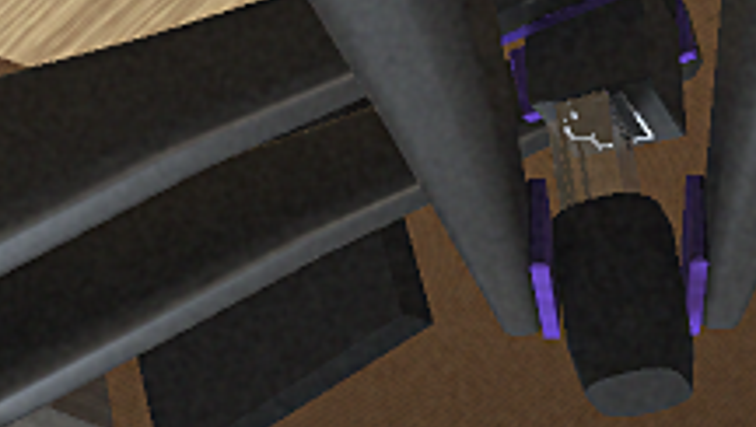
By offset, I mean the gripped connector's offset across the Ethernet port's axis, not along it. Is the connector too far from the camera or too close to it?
Too close to the camera, by 3.8 mm.
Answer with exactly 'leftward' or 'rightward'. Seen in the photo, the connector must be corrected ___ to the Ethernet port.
rightward
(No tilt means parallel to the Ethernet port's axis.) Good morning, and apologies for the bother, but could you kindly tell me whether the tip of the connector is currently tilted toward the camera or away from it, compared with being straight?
Away
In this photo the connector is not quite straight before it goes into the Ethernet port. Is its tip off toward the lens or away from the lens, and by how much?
Away from the lens, 4°
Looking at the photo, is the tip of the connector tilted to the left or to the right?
To the left.
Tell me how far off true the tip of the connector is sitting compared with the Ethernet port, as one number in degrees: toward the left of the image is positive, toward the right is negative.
5°
